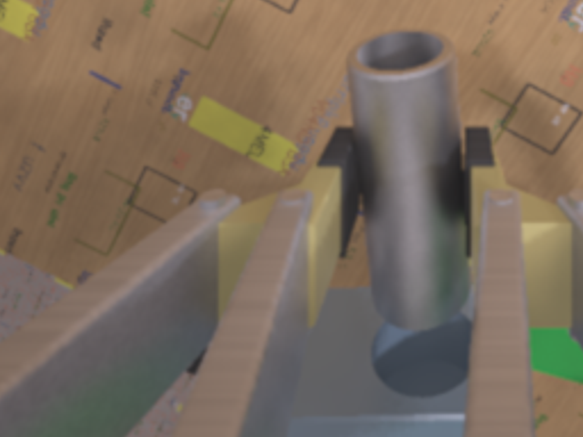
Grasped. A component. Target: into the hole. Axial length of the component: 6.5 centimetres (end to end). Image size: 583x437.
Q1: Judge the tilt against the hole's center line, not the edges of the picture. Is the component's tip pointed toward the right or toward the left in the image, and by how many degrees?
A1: Toward the right, 3°
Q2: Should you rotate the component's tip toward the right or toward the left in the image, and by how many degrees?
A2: Toward the left, 3°
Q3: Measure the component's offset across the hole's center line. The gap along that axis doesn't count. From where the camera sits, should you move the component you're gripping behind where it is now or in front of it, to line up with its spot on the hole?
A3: In front
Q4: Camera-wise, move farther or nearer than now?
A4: Nearer
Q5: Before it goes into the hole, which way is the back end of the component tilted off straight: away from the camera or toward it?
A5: The back end is tilted 7° toward the camera.
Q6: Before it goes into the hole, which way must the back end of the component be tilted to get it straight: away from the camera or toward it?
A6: The back end must be tilted 7° away from the camera.
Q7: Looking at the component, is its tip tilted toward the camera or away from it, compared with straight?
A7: away
